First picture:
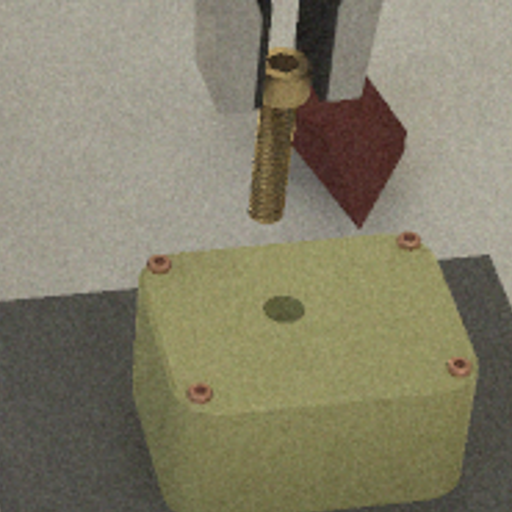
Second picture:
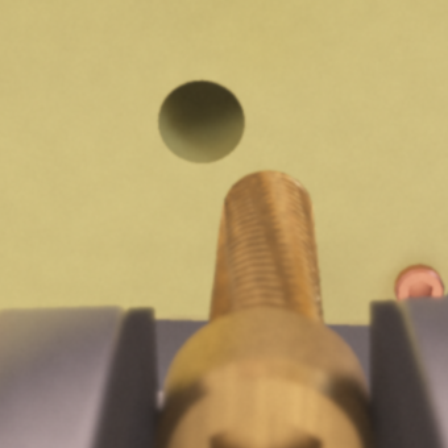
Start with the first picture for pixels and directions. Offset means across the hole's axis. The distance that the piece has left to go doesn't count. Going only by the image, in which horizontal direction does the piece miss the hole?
Leftward
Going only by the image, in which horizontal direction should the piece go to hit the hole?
Rightward
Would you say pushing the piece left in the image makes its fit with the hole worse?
Yes
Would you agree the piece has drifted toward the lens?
Yes
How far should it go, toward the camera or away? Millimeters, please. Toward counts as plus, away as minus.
-2.6 mm
